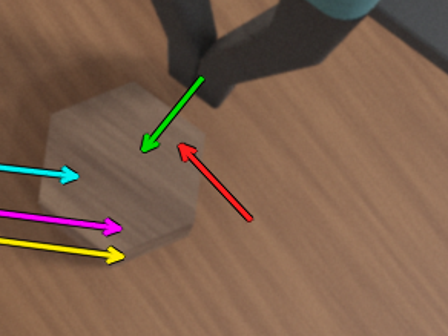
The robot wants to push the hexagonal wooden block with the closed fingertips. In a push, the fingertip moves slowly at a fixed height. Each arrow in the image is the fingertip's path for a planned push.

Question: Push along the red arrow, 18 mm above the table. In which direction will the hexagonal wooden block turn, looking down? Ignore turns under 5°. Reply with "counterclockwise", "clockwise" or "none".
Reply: counterclockwise
